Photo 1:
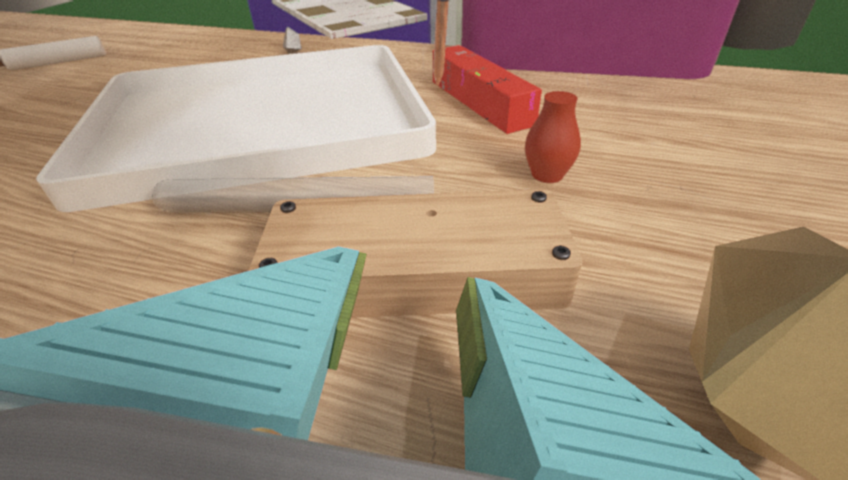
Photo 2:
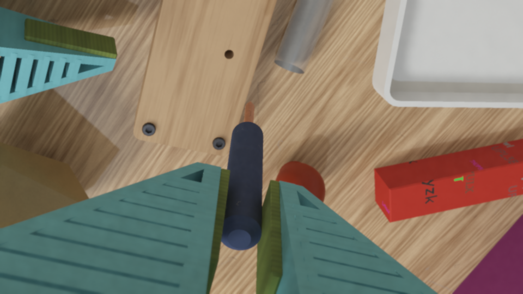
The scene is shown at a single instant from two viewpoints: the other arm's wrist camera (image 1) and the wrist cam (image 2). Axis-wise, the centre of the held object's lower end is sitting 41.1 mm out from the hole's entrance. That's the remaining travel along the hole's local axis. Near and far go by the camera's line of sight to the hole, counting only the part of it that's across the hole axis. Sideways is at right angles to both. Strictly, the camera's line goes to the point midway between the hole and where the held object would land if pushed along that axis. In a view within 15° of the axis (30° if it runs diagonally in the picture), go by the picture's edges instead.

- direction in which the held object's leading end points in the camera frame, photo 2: [0.02, -0.45, 0.90]
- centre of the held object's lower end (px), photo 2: (250, 101)
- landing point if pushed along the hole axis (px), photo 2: (233, 62)

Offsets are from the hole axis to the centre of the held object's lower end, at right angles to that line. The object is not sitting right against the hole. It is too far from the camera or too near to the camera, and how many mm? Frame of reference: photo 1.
Too far from the camera, by 2.7 mm.

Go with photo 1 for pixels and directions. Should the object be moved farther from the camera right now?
No
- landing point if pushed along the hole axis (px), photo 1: (438, 208)
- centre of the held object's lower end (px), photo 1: (437, 85)
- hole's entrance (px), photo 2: (229, 54)
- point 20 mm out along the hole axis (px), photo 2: (235, 71)
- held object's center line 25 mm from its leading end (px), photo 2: (247, 136)

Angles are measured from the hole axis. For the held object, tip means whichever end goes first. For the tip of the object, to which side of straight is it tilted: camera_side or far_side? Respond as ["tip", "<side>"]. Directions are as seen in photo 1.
["tip", "far_side"]

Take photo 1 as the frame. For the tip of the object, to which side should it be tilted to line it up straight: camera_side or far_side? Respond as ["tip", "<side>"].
["tip", "camera_side"]

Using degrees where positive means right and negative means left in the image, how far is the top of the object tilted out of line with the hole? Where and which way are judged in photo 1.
4°

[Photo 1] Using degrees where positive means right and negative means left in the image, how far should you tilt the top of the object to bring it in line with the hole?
-4°
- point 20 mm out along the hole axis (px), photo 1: (430, 159)
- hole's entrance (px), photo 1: (431, 213)
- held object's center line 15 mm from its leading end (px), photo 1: (440, 30)

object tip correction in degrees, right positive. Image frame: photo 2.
-10

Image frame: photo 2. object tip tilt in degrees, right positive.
10
